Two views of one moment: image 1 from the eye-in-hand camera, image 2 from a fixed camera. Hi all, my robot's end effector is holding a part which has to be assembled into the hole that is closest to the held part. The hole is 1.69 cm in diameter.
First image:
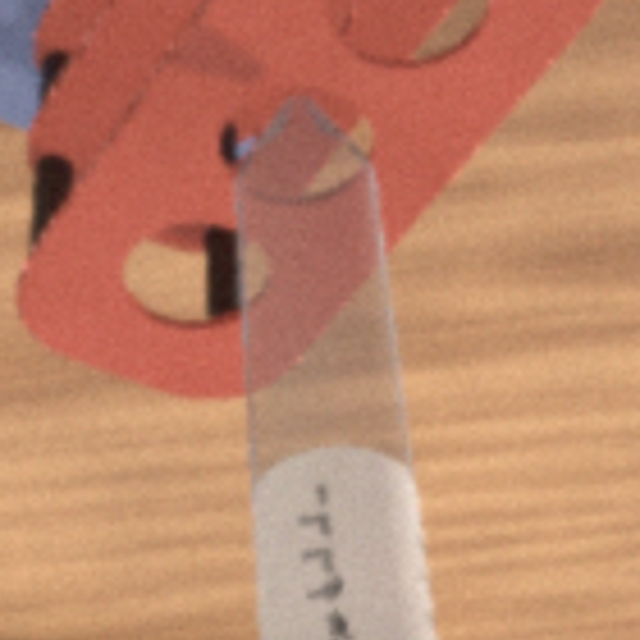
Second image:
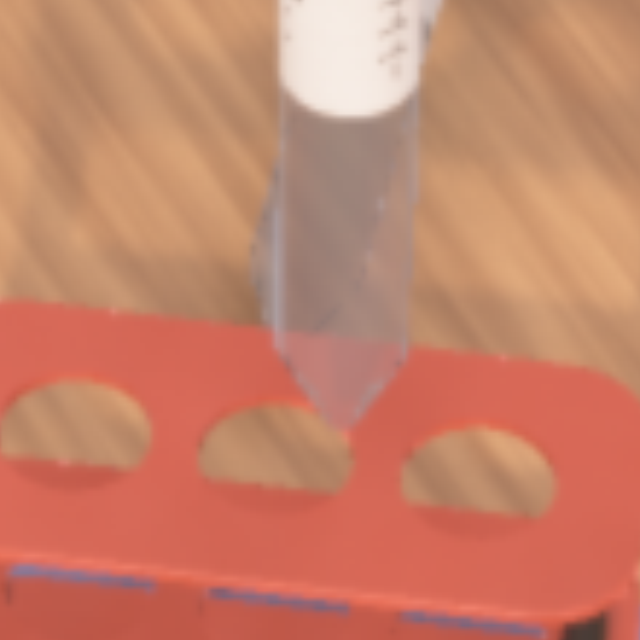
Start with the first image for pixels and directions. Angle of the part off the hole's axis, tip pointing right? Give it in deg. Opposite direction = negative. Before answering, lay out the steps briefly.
Tip at [298, 108]
50 mm back along its center line: [331, 468]
If it were straight, that would be at [331, 468]
The difference has a component of 0.0 px right
At about 11.56 px/mm, that's 0.0 / 11.56 = 0.0 mm
Its back end leans asin(0.0 / 50) = 0° that way
Final answer: 0
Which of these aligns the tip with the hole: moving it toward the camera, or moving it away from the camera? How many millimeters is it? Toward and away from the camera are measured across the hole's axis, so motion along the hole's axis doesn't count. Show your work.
The first image: tip at [298, 108], hole at [296, 147]
The second image: tip at [341, 417], hole at [275, 454]
Let g be the gap along the axis, d the offset away from the first image's camera, and s the offset to the right in the first image
s ≈ 0.6 mm
In the first image it looks -4.1 mm out along the axis: 0.64 g + 0.77 d = -4.1
In the second image it looks 4.0 mm out along the axis: 0.65 g - 0.35 d - 0.68 s = 4.0
Solving: g = 2.7 mm, d = -7.6 mm
Final answer: away, 7.6 mm
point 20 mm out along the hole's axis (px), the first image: [307, 273]
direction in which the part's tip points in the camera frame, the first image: [-0.10, -0.78, 0.62]
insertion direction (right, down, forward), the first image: [-0.10, -0.78, 0.62]
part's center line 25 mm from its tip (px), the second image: [344, 260]
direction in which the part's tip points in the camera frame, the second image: [-0.03, 0.57, 0.82]
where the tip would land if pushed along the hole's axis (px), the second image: [340, 434]
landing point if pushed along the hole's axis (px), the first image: [297, 92]
